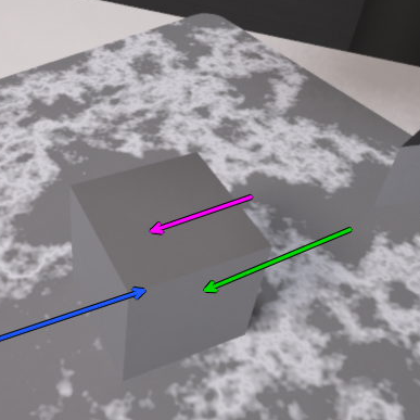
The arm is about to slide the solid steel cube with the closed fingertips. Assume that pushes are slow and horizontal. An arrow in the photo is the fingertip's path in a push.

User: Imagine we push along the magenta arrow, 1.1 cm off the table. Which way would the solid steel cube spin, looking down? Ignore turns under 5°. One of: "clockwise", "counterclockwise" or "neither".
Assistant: counterclockwise
